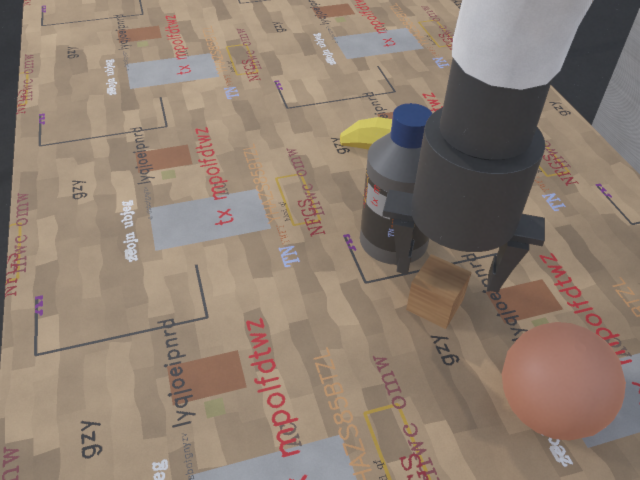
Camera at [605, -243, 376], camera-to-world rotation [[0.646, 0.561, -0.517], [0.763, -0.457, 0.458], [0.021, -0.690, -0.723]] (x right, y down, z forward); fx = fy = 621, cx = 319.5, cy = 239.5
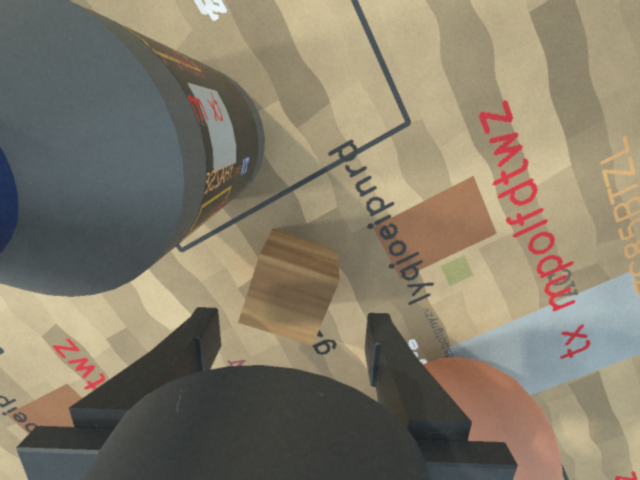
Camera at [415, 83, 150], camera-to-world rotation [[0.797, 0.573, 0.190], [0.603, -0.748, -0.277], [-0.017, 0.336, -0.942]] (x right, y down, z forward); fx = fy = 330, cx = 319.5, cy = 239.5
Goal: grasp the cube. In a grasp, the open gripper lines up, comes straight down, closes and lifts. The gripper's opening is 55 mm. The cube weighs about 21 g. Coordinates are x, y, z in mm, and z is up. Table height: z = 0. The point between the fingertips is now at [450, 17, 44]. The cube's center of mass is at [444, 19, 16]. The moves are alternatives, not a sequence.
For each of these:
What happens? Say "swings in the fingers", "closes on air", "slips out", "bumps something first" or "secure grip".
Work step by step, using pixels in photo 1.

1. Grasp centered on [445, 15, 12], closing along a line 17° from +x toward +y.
Open fingertips: [402, 282] and [469, 314]
Their height above the table: 12 mm
Way in: clear.
The fingers overlap it by 21 mm from their tips.
Width at the pads: 32 mm
Once gripped, the pads press on it head-on.
Weight: about 21 g
Center of mass: [438, 291], 4 mm horizontally from the middle of where it's gripped
The pads can hold that.
Answer: secure grip

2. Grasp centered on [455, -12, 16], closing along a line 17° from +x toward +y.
Open fingertips: [386, 305] and [455, 340]
Their height above the table: 16 mm
Way in: clear.
Between the pads: nothing. They close 9 mm to the side of it.
Answer: closes on air

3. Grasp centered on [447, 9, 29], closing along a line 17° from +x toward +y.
Open fingertips: [400, 273] and [469, 305]
Their height above the table: 29 mm
Way in: clear.
The fingers overlap it by 3 mm from their tips.
Width at the pads: 32 mm
Once gripped, the pads press on it head-on.
Weight: about 21 g
Center of mass: [438, 291], 11 mm horizontally from the middle of where it's gripped
The pads can hold that.
Answer: secure grip

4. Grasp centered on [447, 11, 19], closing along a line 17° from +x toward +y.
Open fingertips: [400, 281] and [468, 313]
Their height above the table: 19 mm
Way in: clear.
The fingers overlap it by 14 mm from their tips.
Width at the pads: 32 mm
Once gripped, the pads press on it head-on.
Weight: about 21 g
Center of mass: [438, 291], 8 mm horizontally from the middle of where it's gripped
The pads can hold that.
Answer: secure grip

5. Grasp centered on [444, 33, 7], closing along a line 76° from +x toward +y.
Open fingertips: [417, 301] and [477, 277]
Their height above the table: 7 mm
Way in: a finger hits the cube at [426, 289].
Answer: bumps something first

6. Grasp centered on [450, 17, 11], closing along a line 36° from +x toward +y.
Open fingertips: [404, 294] and [477, 309]
Their height above the table: 11 mm
Way in: clear.
The fingers overlap it by 22 mm from their tips.
Width at the pads: 37 mm
Once gripped, the pads press on it about 5° from head-on.
Weight: about 21 g
Center of mass: [438, 291], 6 mm horizontally from the middle of where it's gripped
The pads can hold that.
Answer: secure grip

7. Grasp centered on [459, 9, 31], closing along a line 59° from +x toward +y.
Open fingertips: [410, 302] and [484, 293]
Their height above the table: 31 mm
Way in: clear.
The fingers overlap it by 2 mm from their tips.
They meet a corner or a slope.
That's too steep for friction to hold.
Answer: slips out

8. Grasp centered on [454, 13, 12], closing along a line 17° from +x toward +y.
Open fingertips: [408, 291] and [476, 323]
Their height above the table: 12 mm
Way in: clear.
The fingers overlap it by 20 mm from their tips.
Width at the pads: 32 mm
Once gripped, the pads press on it head-on.
Weight: about 21 g
Center of mass: [438, 291], 12 mm horizontally from the middle of where it's gripped
The pads can hold that.
Answer: secure grip
